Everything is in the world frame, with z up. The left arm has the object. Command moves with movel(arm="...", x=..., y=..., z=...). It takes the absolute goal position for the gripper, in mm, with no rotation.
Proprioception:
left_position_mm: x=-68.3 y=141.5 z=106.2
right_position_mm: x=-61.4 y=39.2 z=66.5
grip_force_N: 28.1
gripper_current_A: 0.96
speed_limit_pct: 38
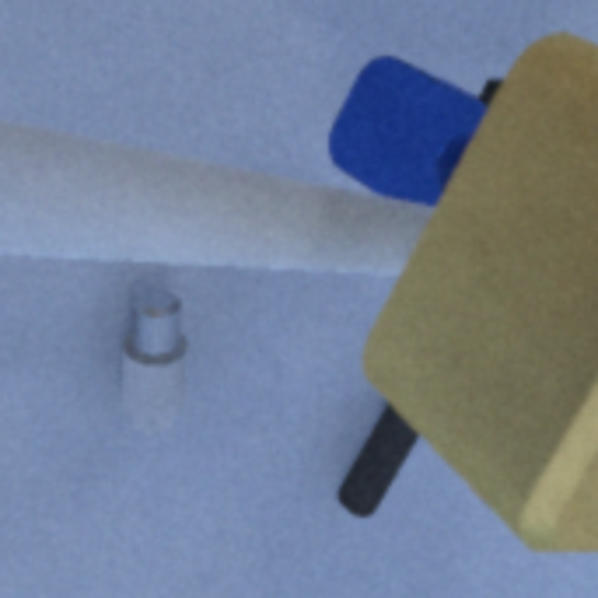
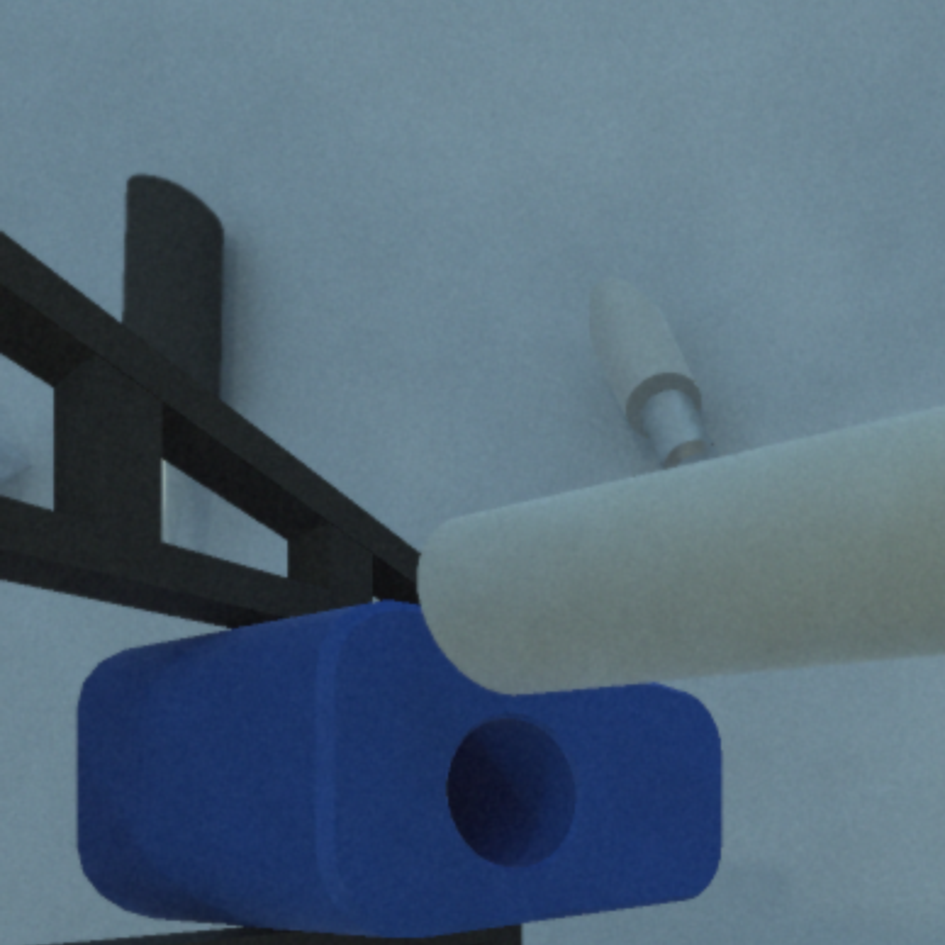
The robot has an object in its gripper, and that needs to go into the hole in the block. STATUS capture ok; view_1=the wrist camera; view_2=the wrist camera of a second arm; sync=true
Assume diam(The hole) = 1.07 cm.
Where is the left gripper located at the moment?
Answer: x=-68.3 y=141.5 z=106.2
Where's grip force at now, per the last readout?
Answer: 28.1 N
